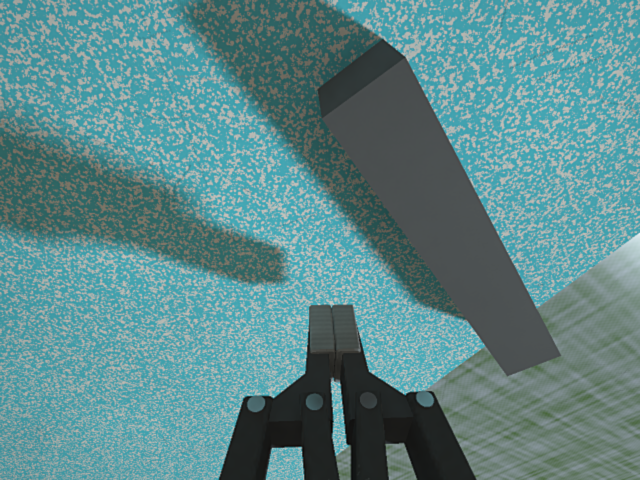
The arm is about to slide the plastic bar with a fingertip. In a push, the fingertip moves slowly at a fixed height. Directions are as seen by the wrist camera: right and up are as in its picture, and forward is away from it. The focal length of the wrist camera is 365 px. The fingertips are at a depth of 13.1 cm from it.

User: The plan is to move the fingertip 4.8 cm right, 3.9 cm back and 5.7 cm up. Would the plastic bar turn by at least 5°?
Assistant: Yes

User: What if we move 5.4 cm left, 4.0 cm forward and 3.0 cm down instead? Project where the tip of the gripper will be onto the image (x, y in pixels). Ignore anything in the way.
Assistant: [211, 365]
